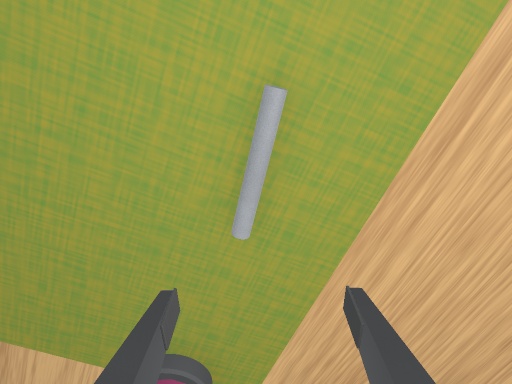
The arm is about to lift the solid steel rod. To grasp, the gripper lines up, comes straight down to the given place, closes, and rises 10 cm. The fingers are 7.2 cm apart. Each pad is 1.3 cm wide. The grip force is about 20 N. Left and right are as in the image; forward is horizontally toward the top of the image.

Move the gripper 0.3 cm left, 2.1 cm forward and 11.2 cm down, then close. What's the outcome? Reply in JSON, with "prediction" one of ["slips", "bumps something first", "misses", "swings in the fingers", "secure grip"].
{"prediction": "slips"}

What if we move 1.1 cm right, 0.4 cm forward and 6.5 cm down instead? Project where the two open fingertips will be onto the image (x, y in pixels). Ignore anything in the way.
(220, 217) and (333, 215)

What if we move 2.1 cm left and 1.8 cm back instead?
(138, 328) and (294, 326)
